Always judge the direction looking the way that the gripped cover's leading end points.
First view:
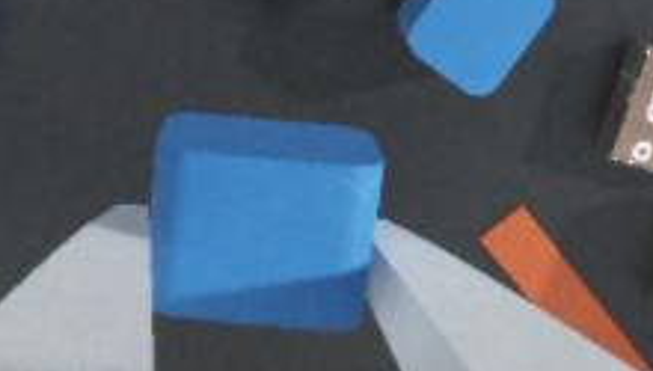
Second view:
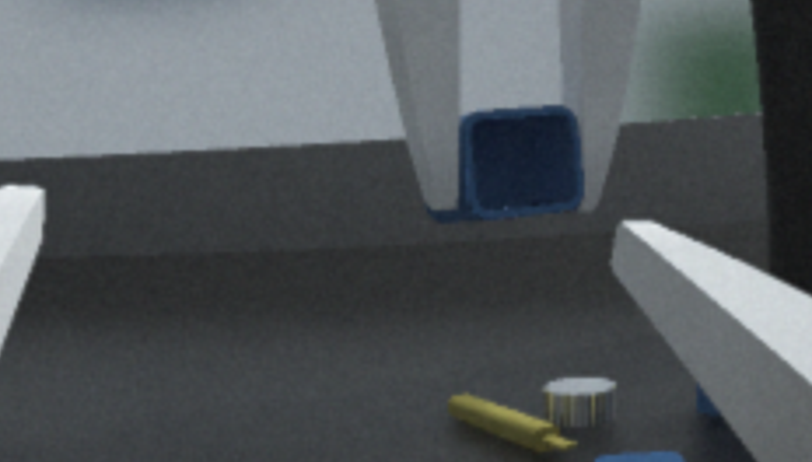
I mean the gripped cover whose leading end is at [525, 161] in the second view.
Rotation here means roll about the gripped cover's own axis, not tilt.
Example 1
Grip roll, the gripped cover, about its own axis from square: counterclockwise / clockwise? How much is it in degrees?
7° clockwise
